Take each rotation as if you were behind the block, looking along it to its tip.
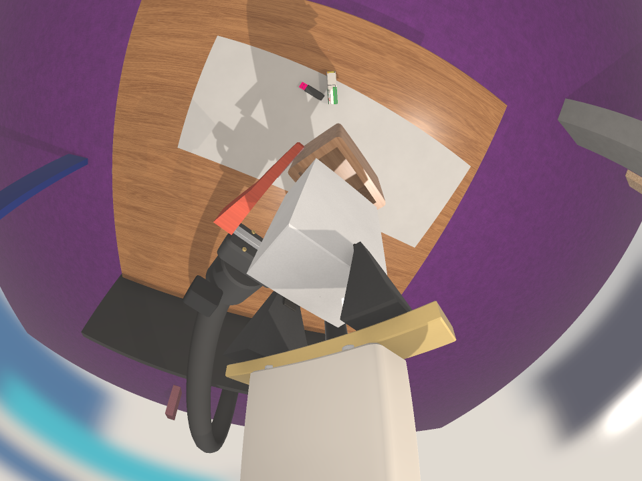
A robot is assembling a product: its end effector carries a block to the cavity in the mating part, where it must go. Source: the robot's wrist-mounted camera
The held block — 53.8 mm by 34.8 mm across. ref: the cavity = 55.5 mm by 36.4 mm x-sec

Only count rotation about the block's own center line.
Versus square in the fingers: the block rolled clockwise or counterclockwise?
Counterclockwise
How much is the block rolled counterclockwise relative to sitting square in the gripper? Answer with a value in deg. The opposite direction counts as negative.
15
